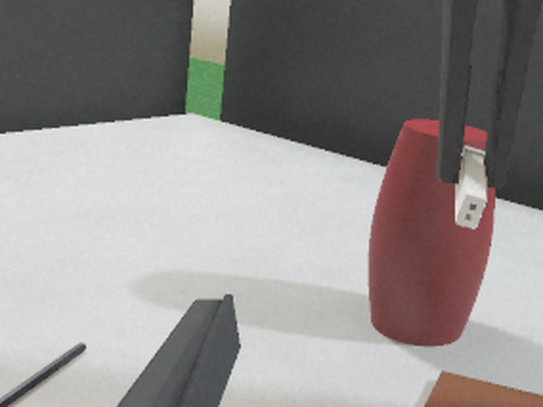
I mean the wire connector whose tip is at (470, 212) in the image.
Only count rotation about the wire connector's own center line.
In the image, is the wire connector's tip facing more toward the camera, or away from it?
toward

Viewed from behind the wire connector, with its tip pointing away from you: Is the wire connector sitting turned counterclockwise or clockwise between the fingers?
counterclockwise
